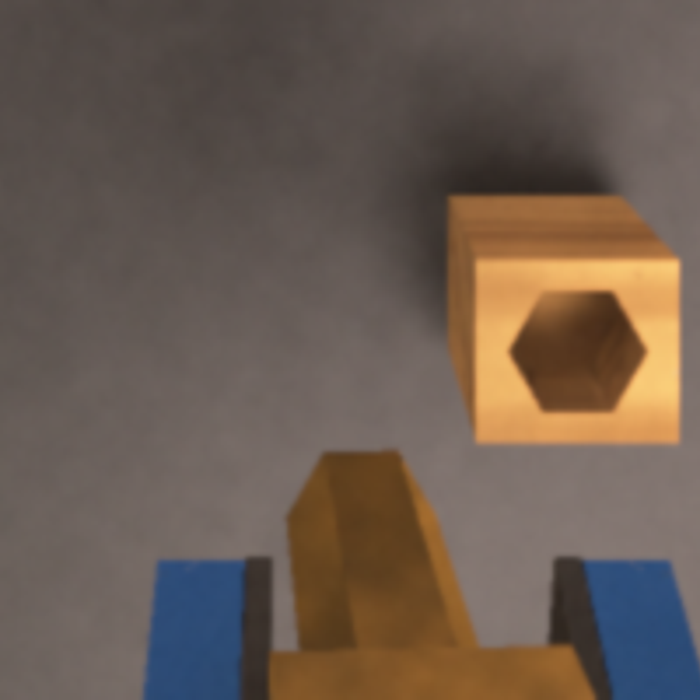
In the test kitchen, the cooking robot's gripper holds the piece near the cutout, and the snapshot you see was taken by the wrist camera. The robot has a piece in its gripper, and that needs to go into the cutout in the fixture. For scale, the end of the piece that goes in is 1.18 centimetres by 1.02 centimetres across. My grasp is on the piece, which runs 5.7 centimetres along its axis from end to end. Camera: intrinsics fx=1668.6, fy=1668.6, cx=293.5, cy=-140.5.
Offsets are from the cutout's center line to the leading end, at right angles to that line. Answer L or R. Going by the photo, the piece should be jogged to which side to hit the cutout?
R
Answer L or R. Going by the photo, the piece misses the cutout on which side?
L
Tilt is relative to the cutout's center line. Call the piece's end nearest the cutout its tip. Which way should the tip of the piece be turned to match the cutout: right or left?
Right
